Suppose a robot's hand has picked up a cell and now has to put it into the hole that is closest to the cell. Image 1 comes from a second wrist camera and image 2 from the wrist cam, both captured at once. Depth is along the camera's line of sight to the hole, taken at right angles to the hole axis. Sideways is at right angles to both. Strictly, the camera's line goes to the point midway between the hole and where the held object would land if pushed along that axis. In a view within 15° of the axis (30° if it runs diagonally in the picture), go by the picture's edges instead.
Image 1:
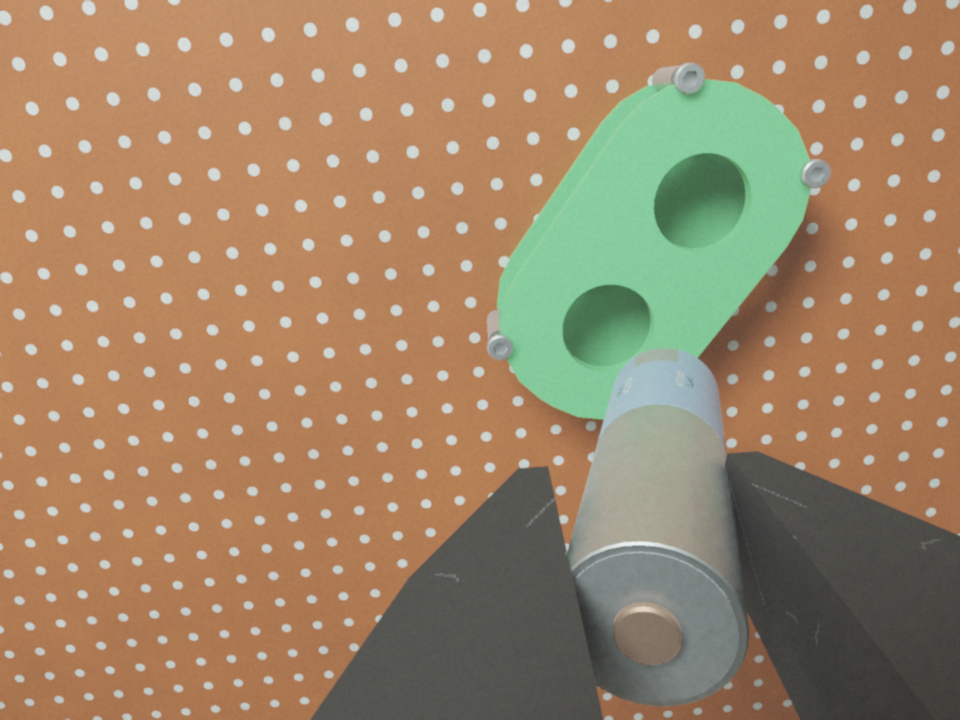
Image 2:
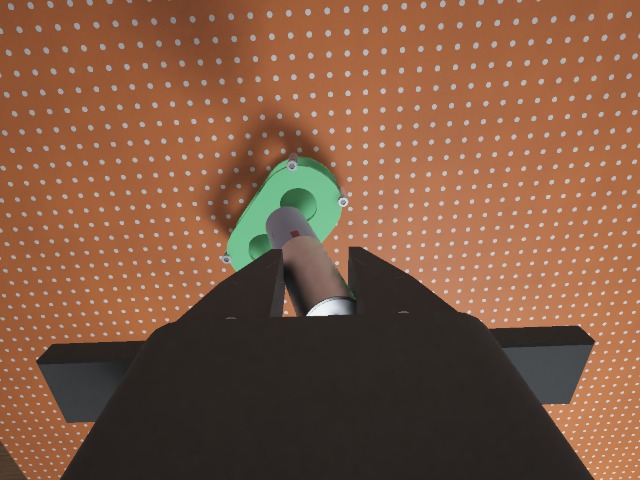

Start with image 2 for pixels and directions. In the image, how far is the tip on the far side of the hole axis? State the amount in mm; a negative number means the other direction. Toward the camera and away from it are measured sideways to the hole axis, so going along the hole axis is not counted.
-1.9
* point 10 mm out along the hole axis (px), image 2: [297, 212]

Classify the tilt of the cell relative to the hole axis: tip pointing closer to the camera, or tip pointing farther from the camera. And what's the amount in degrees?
1° closer
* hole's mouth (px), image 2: [298, 206]
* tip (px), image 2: [285, 225]
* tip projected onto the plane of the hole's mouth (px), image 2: [289, 201]
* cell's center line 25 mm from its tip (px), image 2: [299, 253]
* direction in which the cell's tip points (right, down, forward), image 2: [-0.29, -0.47, 0.84]
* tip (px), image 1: [664, 397]
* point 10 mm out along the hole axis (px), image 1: [616, 344]
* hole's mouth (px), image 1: [608, 329]

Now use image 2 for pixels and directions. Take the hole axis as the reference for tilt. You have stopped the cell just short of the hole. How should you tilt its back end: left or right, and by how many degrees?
Left, 16°

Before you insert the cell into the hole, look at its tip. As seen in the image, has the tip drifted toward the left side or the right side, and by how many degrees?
The left side, 16 degrees
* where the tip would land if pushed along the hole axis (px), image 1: [628, 339]
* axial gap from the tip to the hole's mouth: 31.7 mm
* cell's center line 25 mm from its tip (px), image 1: [660, 455]
